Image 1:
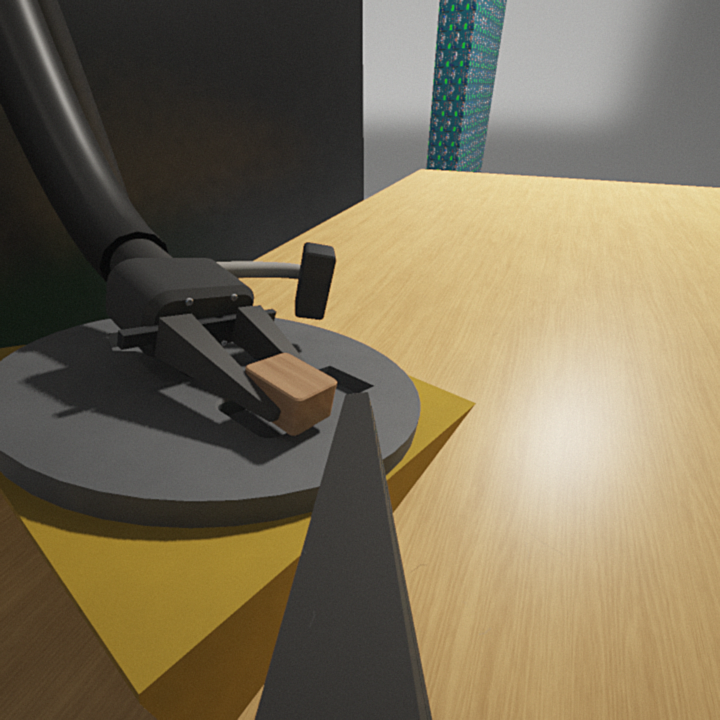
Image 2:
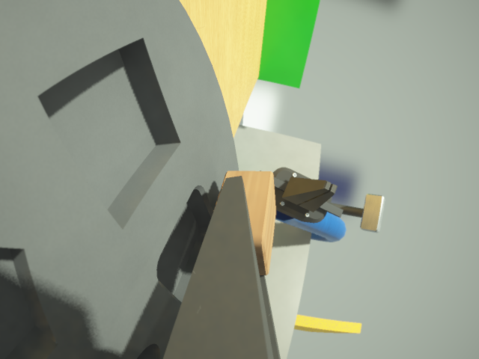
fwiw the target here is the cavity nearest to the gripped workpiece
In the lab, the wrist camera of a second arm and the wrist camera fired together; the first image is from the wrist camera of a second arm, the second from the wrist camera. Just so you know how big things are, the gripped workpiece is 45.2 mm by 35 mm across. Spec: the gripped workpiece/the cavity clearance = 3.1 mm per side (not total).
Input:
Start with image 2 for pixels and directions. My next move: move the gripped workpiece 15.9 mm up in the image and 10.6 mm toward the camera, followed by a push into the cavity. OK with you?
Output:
Not yet. That move goes the wrong way. Tilt the gripped workpiece's tail end 5 degrees toward the camera, pivoting on its leading end. Shift the gripped workpiece 15.9 mm down in the image and 10.6 mm toward the camera. Then push it straight in.
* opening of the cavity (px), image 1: x=265, y=410
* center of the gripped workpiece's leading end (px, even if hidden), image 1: x=287, y=408
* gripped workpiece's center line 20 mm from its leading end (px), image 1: x=290, y=380
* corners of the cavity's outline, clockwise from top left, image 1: x=212, y=403, x=263, y=386, x=315, y=416, x=267, y=439
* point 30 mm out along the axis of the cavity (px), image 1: x=268, y=367
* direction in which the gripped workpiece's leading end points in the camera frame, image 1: [-0.19, 0.88, 0.44]
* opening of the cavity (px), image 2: x=194, y=248
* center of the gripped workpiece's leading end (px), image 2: x=223, y=221
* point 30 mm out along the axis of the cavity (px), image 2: x=253, y=256
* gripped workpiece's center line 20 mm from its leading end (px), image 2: x=261, y=222
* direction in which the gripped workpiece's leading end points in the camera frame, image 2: [-0.98, -0.01, 0.22]
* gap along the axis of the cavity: 9.8 mm
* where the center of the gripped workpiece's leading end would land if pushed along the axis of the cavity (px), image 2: x=207, y=219
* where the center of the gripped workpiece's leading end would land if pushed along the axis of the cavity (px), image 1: x=285, y=422
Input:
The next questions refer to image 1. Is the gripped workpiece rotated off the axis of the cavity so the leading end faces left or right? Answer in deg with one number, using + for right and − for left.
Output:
-1
